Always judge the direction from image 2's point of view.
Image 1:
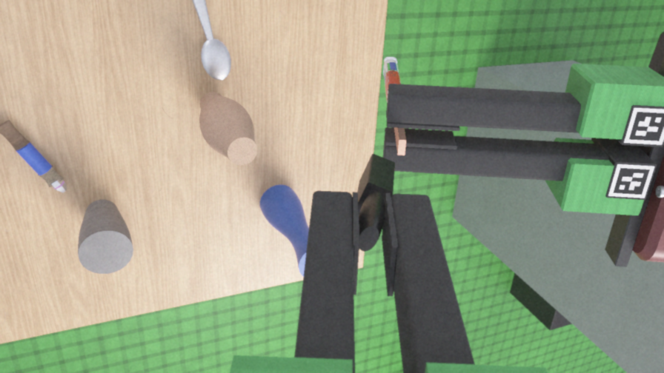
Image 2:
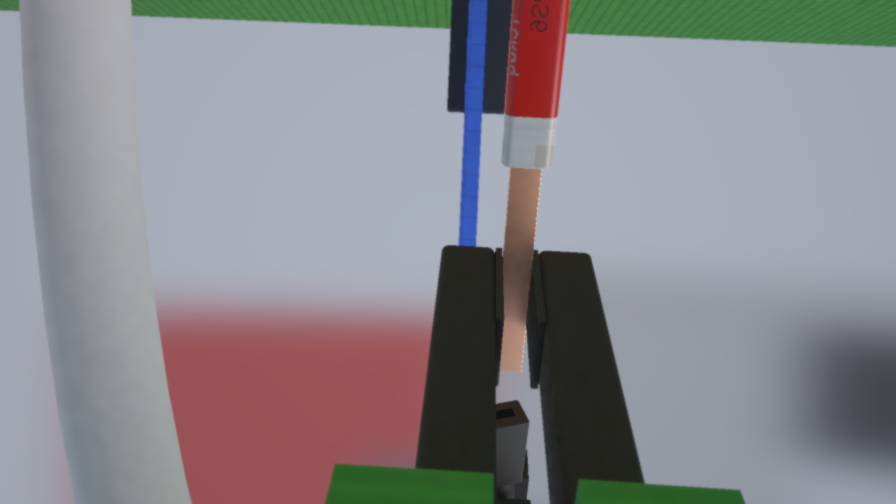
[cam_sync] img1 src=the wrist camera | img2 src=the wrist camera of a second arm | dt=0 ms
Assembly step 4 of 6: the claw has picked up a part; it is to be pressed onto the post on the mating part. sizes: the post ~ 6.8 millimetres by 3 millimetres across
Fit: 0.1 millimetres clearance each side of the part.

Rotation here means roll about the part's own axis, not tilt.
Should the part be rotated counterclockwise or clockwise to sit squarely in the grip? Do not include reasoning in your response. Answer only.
Clockwise

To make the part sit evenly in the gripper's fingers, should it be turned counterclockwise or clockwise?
Clockwise

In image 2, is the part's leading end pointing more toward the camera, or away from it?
Toward
